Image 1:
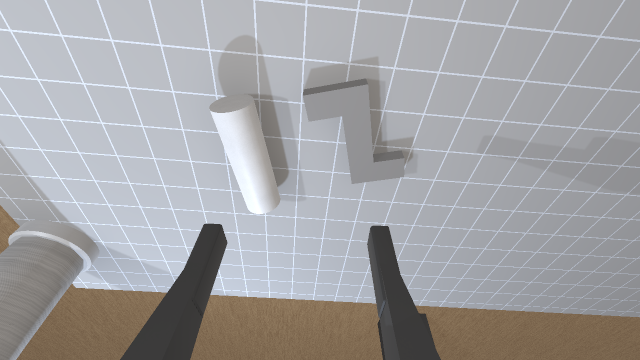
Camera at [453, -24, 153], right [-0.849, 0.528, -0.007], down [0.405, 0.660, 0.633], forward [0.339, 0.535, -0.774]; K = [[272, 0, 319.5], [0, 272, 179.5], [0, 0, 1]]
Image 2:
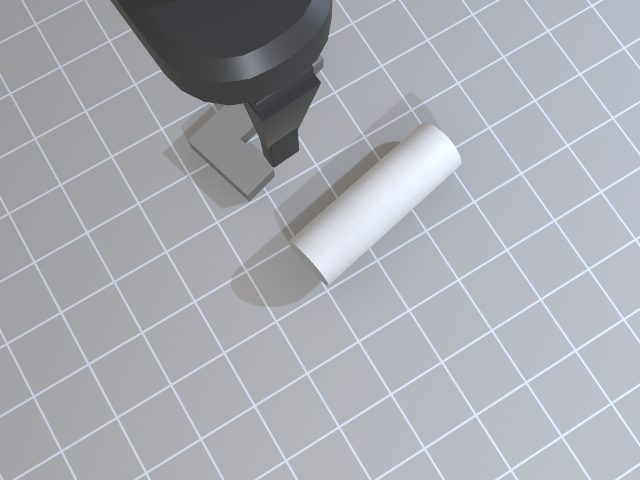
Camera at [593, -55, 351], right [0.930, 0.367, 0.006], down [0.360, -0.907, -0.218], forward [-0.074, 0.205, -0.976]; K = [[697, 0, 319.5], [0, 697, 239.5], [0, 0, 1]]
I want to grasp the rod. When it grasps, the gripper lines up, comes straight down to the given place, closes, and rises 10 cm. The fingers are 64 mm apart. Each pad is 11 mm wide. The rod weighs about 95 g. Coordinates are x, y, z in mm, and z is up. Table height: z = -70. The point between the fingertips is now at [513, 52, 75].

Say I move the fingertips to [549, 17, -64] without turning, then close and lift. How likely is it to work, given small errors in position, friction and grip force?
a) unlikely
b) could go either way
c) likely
b
